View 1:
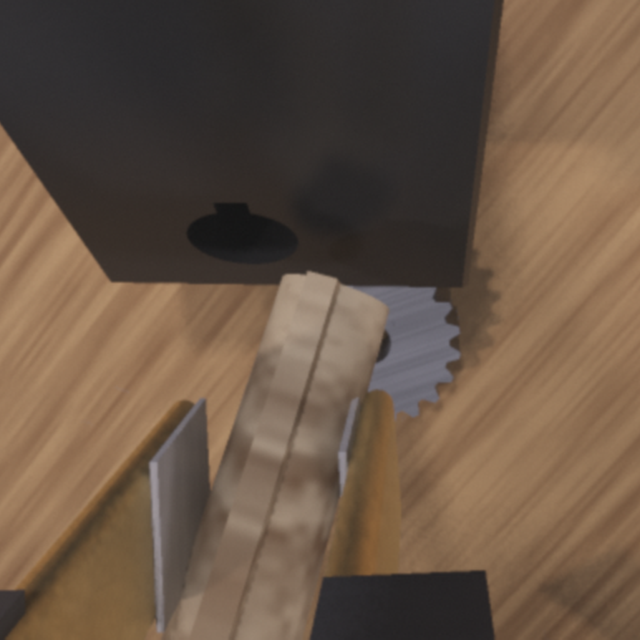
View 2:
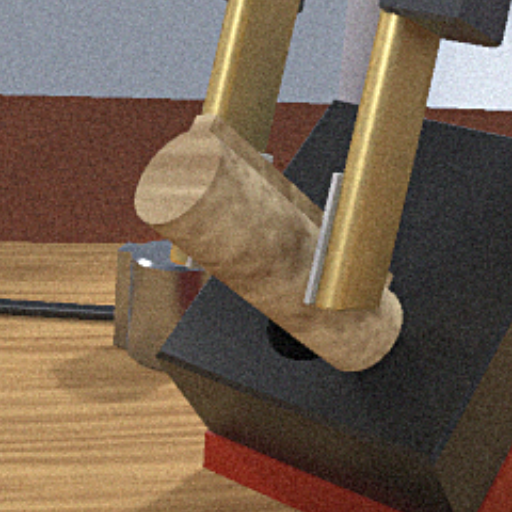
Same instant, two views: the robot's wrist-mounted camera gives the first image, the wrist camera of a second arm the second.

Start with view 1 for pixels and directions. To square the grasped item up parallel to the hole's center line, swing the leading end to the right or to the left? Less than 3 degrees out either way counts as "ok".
left
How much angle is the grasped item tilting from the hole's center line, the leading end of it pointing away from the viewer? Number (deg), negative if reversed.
-13.5
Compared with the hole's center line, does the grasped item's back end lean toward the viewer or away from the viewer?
away
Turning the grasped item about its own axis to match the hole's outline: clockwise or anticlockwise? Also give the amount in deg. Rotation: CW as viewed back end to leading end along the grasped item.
clockwise, 3.2 degrees
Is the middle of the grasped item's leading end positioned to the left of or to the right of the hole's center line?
right
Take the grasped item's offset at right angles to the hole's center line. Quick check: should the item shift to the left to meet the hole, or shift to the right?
It should shift to the left.
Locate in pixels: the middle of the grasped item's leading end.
[335, 294]
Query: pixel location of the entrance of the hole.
[242, 239]
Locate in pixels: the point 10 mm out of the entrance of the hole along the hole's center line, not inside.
[234, 292]
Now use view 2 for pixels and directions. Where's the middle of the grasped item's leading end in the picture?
[361, 329]
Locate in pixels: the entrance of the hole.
[310, 322]
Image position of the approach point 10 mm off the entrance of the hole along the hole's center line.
[297, 296]
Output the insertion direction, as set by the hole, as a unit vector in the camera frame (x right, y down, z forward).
[0.30, 0.66, 0.69]
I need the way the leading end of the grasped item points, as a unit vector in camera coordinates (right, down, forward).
[0.59, 0.54, 0.60]
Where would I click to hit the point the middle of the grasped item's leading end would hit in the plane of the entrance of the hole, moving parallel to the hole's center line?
[372, 352]
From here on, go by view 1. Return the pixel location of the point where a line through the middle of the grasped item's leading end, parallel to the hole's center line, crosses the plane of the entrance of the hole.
[339, 245]
